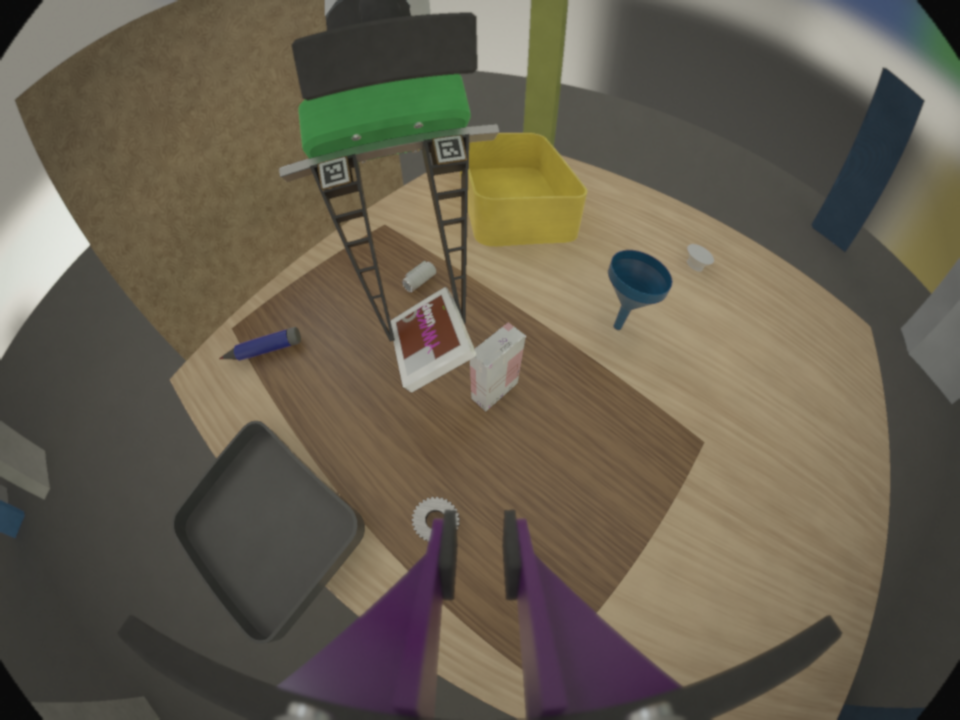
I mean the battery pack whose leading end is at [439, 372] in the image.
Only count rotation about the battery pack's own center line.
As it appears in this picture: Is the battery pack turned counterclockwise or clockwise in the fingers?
Counterclockwise
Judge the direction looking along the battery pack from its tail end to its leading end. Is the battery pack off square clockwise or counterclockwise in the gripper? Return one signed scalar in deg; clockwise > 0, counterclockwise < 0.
23
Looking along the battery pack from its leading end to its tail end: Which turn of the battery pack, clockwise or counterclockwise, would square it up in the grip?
Clockwise
